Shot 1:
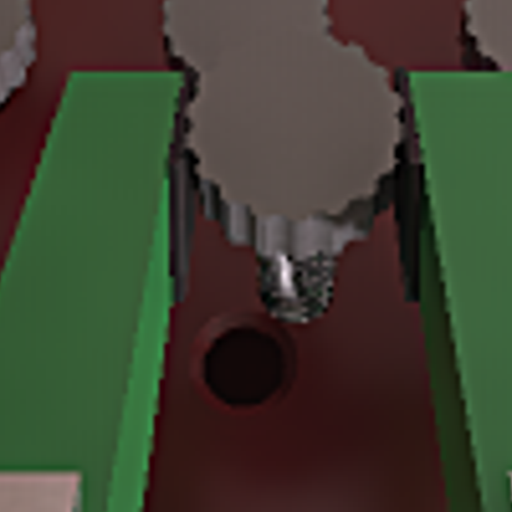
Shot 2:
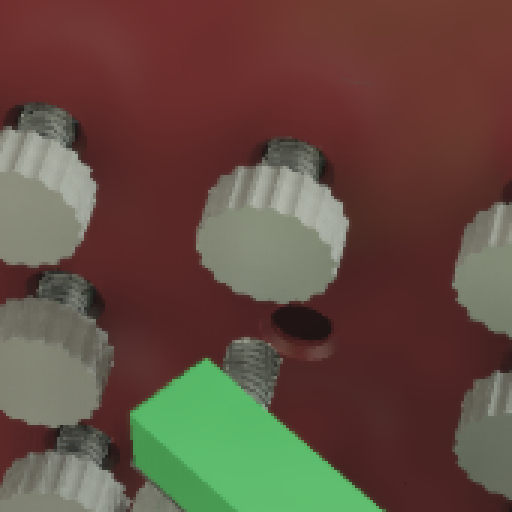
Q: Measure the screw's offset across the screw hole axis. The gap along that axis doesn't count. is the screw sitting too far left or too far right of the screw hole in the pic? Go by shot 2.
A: too far left
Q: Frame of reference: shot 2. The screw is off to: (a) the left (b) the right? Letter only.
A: a
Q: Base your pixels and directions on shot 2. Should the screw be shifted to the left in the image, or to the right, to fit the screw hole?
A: It should be shifted to the right.
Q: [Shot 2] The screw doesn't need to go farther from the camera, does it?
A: Yes, it does.
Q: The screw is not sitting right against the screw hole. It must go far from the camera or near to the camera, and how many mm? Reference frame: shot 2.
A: Far from the camera, by 3.6 mm.
